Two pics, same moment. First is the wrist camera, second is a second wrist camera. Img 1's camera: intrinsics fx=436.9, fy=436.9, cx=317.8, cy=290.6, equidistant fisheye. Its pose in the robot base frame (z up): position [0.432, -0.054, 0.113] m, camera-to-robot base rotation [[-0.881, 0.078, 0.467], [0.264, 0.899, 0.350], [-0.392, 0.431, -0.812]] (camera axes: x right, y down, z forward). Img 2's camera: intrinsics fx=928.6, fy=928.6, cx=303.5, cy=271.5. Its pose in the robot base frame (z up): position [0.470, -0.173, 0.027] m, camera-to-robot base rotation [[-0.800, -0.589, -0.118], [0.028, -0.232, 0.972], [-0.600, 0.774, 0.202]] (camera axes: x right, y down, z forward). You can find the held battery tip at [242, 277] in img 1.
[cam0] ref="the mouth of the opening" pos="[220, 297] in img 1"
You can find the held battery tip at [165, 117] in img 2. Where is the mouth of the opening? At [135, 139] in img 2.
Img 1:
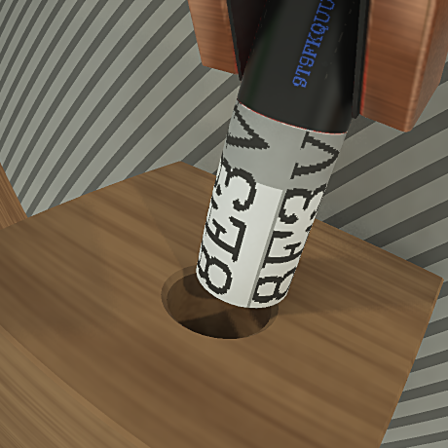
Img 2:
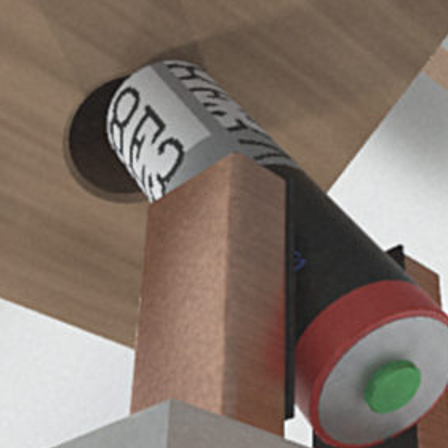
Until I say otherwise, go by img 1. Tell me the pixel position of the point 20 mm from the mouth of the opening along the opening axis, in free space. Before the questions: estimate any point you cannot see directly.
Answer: [238, 200]

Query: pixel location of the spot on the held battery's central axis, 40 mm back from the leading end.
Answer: [305, 73]

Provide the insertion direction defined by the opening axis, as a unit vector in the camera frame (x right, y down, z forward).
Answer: [-0.27, 0.79, 0.55]

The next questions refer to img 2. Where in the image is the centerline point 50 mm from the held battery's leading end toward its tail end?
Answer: [320, 301]

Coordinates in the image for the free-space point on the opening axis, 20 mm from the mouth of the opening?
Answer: [176, 199]

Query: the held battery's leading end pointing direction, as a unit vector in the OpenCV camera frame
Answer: [-0.46, -0.54, 0.71]

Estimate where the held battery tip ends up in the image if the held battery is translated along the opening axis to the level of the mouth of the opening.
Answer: [161, 111]

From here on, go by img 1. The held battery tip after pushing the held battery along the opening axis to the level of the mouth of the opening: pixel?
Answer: [240, 286]

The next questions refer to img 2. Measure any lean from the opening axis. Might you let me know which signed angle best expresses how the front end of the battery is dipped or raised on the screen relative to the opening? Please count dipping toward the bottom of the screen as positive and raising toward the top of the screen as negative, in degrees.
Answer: -2°

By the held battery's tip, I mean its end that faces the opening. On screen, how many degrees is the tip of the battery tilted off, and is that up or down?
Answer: 2°, up

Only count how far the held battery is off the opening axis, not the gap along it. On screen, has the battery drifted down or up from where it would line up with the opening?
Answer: Up

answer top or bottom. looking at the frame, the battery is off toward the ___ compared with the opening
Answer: top

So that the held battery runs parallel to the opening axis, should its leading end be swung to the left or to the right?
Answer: Right

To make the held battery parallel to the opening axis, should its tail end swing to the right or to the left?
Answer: Left

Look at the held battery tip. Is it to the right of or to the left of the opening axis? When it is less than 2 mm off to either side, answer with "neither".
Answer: Right
